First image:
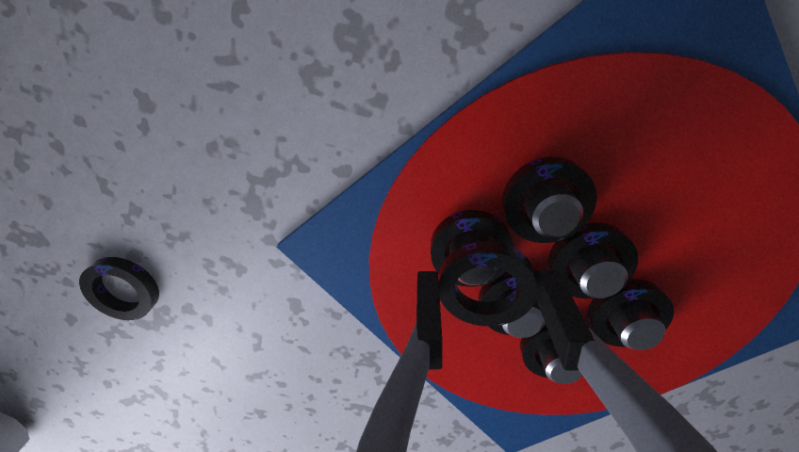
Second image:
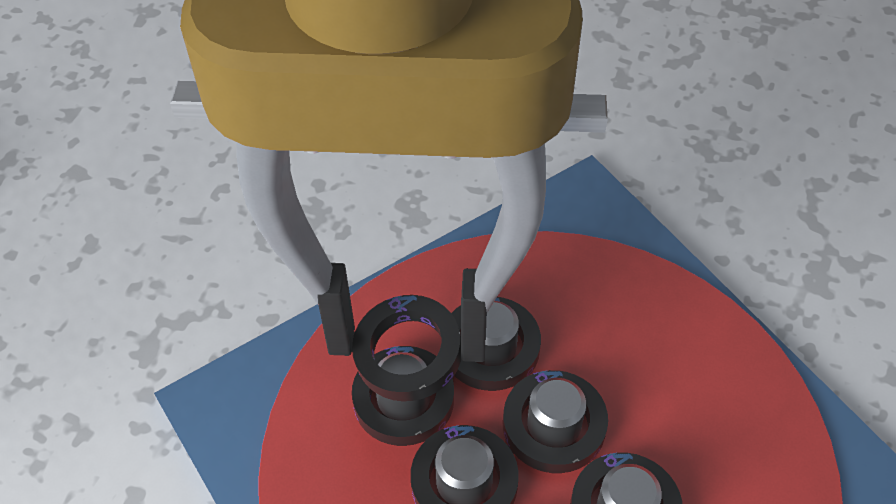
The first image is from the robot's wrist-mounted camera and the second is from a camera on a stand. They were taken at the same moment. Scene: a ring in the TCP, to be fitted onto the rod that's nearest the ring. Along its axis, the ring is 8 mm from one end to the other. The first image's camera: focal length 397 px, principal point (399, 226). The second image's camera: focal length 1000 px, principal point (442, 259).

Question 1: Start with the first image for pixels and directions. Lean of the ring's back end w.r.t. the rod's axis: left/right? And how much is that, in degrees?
left, 7 degrees
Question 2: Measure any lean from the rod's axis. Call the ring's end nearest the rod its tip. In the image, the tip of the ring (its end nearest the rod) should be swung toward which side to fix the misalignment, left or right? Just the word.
left
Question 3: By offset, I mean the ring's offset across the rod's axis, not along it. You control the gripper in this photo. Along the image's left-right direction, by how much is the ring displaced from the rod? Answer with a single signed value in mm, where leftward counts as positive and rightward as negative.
-3.6 mm
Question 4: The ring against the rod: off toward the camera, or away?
toward the camera
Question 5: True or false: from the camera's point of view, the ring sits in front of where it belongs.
True
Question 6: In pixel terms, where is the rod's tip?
(475, 269)
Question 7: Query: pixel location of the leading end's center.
(486, 278)
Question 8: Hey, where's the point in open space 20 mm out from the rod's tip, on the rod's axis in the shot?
(481, 299)
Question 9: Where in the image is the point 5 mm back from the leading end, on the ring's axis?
(486, 287)
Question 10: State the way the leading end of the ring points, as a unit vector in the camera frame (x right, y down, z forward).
[0.16, -0.54, 0.83]
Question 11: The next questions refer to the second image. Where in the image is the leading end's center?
(409, 352)
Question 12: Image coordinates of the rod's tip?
(401, 373)
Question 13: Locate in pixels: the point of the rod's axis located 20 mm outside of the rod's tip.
(398, 345)
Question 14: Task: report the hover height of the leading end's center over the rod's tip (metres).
0.0105 m
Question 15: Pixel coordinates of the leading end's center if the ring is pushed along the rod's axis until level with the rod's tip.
(410, 366)
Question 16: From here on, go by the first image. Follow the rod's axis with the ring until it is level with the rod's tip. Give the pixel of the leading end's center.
(482, 264)
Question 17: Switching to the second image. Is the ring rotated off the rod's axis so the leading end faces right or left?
right
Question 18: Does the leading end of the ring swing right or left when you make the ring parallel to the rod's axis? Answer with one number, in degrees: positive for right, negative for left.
-7
